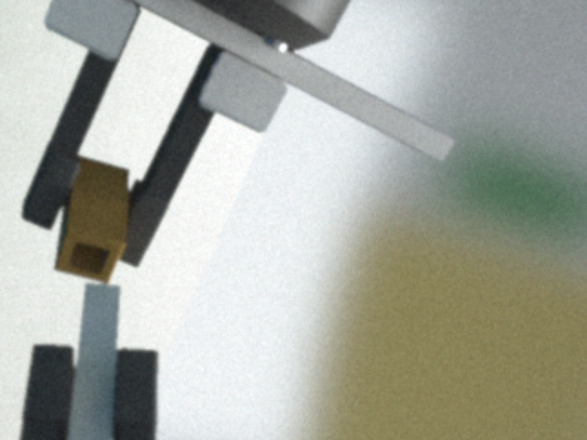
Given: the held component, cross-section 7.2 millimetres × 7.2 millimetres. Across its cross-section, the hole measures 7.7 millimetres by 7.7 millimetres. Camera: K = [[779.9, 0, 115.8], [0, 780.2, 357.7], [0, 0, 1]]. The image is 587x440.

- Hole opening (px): (88, 258)
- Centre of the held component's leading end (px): (102, 295)
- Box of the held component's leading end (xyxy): [83, 281, 121, 309]
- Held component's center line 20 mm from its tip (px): (95, 371)
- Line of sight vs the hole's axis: 43°
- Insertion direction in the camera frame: [0.05, -0.76, 0.65]
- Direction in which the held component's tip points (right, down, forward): [0.05, -0.76, 0.65]
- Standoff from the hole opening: 12.0 mm
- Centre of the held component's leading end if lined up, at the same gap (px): (84, 298)
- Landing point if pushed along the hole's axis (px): (105, 255)

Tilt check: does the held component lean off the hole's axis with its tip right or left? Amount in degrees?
0°

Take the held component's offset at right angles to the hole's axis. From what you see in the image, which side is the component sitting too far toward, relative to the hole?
The right

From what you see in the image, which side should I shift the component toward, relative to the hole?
The left

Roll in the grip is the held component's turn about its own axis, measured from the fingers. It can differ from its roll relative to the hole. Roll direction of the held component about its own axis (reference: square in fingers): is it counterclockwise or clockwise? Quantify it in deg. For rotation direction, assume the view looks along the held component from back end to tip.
2° clockwise

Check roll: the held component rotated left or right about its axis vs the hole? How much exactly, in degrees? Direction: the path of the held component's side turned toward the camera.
13° left

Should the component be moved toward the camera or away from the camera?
away from the camera
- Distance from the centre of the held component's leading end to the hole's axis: 3.8 mm
